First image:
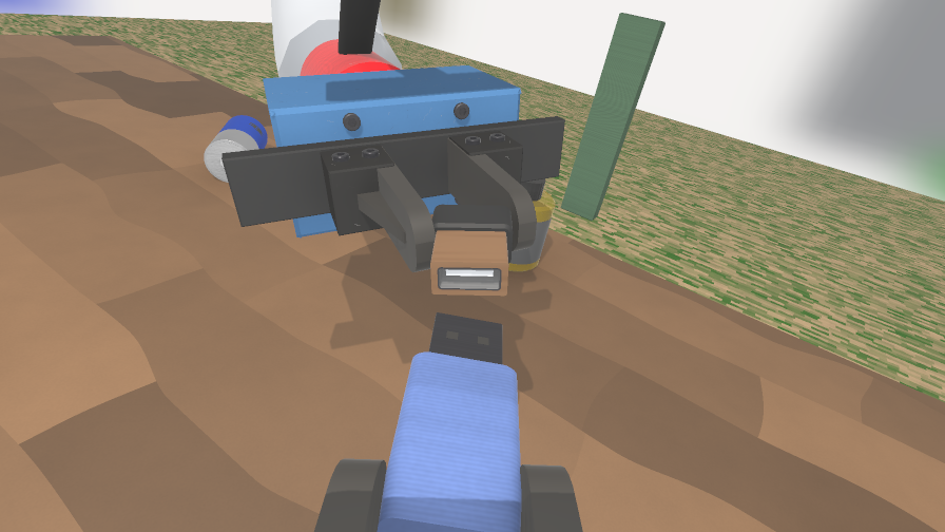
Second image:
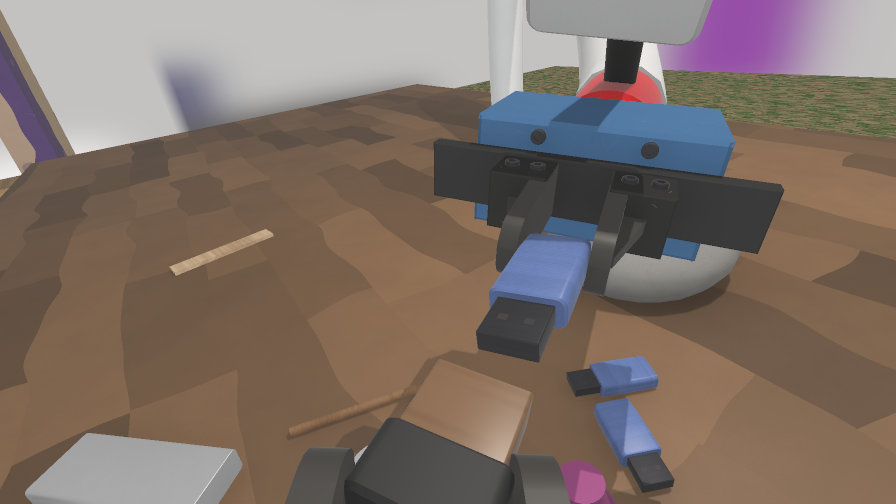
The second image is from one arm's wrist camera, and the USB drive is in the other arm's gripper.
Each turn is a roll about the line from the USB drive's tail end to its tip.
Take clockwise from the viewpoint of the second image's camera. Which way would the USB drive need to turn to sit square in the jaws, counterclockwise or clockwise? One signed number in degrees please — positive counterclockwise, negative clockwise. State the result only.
-8

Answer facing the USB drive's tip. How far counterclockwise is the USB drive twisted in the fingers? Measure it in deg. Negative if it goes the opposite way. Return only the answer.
8

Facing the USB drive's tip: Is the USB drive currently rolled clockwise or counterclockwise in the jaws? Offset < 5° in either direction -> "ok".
Counterclockwise

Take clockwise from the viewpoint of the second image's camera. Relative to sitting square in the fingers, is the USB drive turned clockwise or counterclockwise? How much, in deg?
Counterclockwise, 8°
